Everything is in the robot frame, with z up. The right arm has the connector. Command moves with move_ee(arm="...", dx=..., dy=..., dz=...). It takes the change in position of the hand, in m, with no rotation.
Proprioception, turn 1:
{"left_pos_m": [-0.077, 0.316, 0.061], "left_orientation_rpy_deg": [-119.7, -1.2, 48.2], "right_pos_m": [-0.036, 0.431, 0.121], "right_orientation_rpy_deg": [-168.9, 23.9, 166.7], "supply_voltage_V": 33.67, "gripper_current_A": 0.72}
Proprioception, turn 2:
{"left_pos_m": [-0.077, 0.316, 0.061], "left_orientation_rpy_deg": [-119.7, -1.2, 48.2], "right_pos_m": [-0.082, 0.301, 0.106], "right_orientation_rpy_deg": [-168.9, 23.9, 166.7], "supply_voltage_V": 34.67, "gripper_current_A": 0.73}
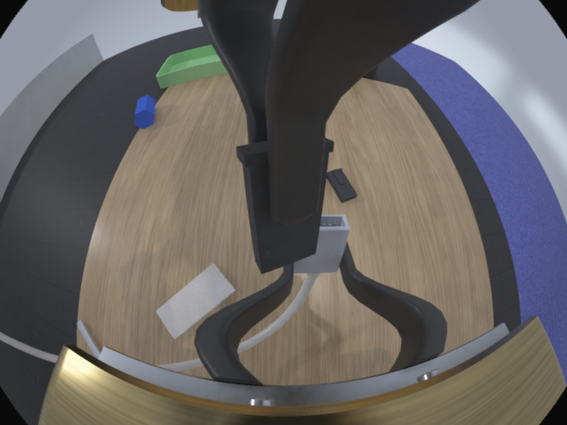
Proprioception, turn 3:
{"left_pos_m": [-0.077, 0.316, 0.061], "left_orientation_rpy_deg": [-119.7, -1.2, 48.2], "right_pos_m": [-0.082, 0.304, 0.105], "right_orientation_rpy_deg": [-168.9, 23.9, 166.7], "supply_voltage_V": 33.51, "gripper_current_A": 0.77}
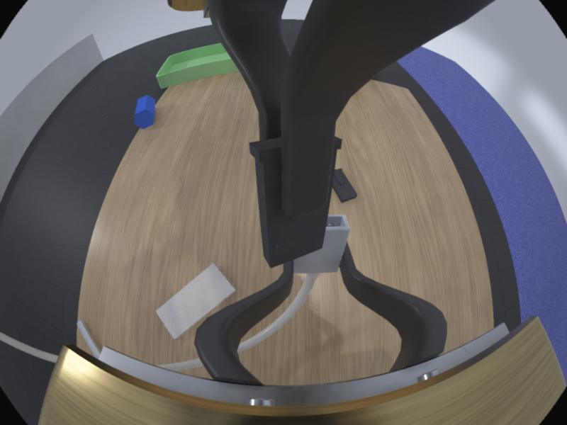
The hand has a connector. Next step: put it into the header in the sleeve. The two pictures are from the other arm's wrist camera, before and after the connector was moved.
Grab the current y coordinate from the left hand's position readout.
0.316
